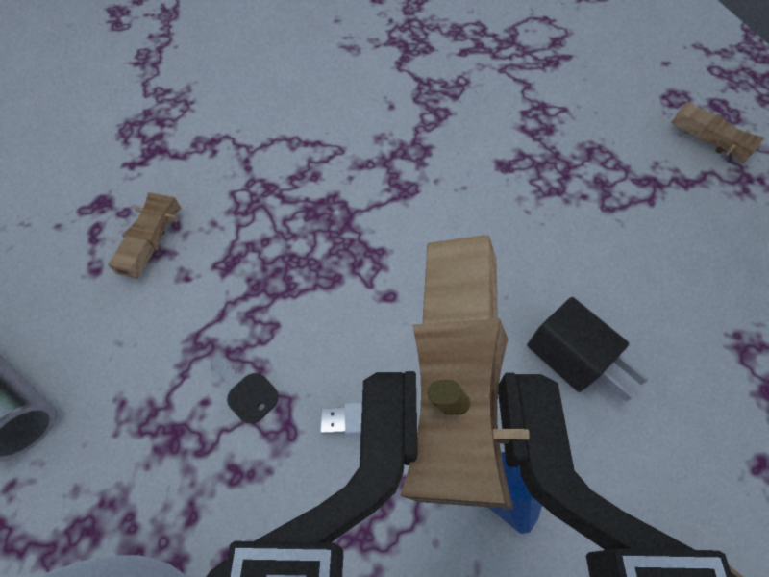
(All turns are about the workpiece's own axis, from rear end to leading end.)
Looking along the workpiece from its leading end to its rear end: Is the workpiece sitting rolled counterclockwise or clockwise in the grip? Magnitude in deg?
clockwise, 21°
